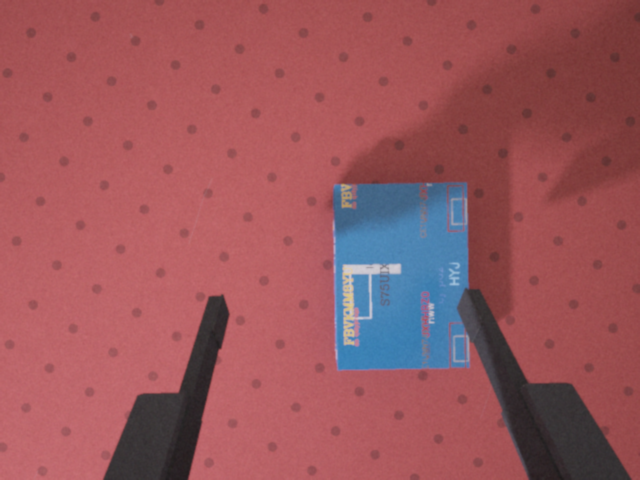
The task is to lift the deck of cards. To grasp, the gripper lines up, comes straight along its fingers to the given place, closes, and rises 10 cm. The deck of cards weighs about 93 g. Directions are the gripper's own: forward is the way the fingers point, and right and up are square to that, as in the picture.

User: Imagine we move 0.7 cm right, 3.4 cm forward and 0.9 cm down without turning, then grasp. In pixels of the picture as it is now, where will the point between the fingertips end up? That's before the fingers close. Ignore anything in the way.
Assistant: (352, 261)

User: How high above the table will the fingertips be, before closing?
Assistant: 0.7 cm

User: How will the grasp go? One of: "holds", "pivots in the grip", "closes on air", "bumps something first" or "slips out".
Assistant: bumps something first
